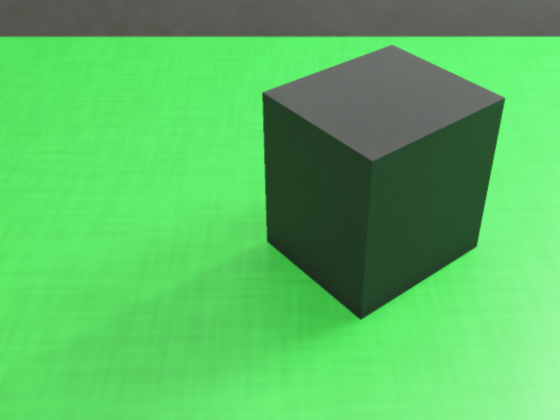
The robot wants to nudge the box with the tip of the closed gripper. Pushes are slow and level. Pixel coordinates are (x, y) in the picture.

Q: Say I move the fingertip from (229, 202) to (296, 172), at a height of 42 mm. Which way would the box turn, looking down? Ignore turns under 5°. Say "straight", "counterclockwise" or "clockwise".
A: clockwise
